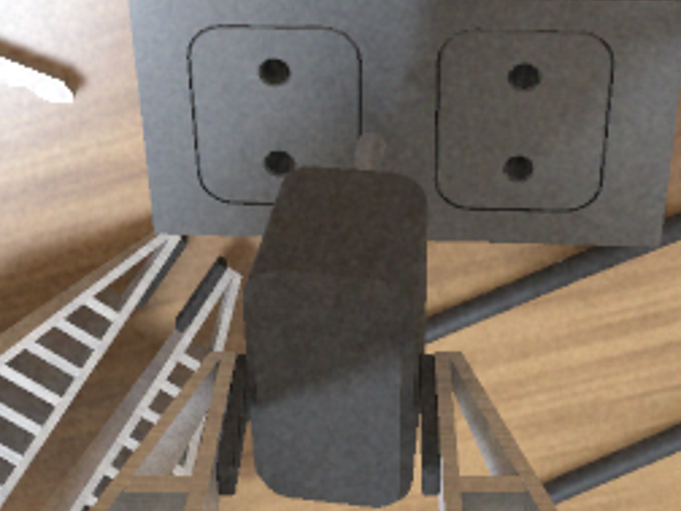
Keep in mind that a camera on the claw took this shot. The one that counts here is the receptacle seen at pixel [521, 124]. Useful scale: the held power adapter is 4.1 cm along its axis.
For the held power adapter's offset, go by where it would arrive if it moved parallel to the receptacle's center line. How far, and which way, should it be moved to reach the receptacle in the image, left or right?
26 mm right

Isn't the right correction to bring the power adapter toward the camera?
Yes

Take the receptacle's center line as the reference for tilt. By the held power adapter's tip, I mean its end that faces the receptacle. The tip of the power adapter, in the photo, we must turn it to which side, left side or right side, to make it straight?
left
